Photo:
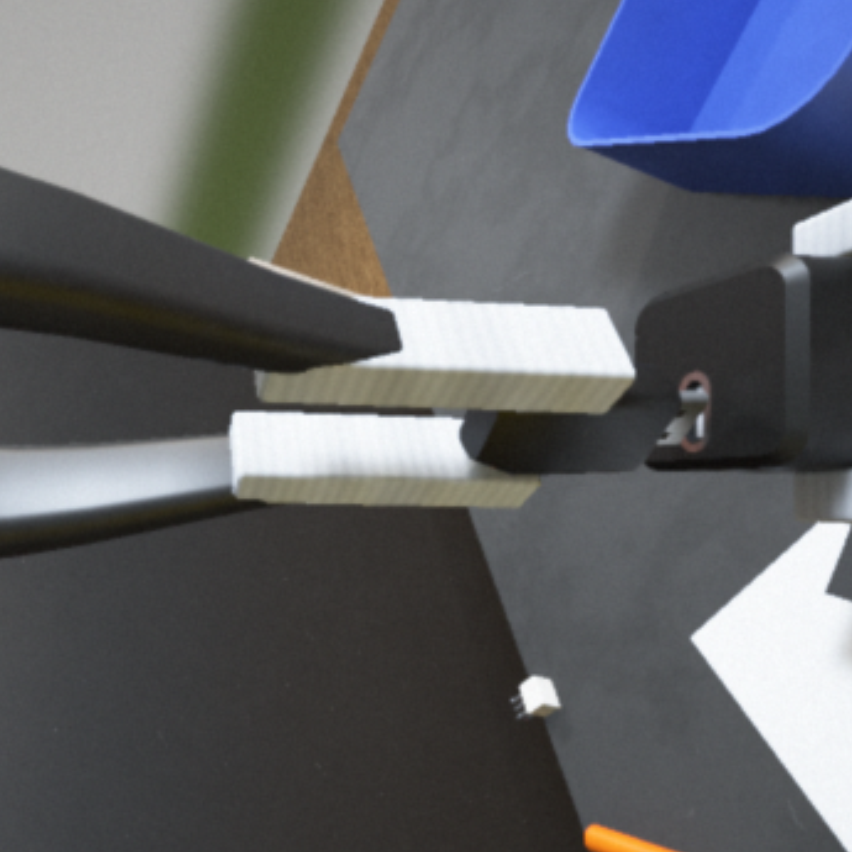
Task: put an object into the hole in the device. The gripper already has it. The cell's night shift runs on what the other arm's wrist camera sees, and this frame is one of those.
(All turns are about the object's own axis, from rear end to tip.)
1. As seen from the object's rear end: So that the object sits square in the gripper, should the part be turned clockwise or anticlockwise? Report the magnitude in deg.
13° clockwise

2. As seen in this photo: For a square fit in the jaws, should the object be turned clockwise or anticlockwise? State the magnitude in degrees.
13° clockwise

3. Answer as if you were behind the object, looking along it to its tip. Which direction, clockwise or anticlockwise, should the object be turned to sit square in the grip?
Clockwise

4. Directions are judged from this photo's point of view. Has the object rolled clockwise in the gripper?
No
